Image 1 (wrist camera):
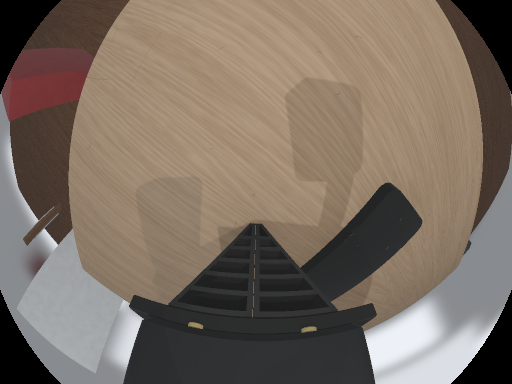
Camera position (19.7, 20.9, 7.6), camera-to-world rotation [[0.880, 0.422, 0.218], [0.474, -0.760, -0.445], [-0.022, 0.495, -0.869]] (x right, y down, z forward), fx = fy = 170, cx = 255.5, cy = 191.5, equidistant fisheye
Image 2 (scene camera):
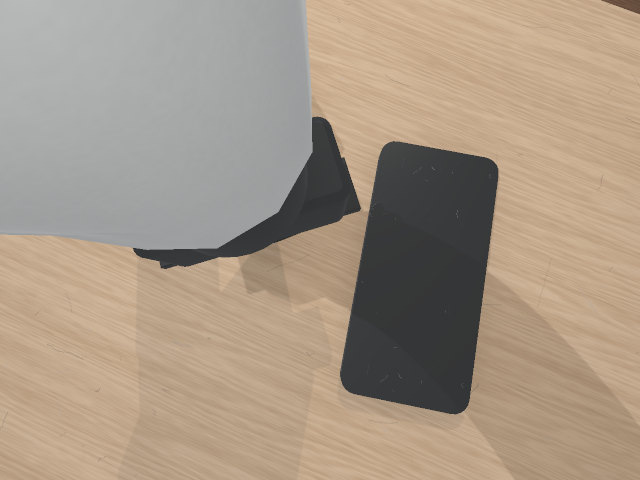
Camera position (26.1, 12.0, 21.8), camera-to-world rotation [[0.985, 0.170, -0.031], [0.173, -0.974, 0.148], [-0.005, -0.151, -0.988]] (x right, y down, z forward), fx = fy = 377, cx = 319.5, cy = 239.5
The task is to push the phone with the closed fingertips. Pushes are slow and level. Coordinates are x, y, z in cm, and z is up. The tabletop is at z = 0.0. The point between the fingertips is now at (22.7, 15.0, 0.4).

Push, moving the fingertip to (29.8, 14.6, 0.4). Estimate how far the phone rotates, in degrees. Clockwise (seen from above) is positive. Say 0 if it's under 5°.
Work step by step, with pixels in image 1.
The push goes from (255, 229) to (335, 263).
In image 1, it goes mostly right.
The center of mass is at (345, 268).
The push's line passes through the center of mass.
Pushing right, through the center of mass, slides it with almost no turn.
Answer: 0
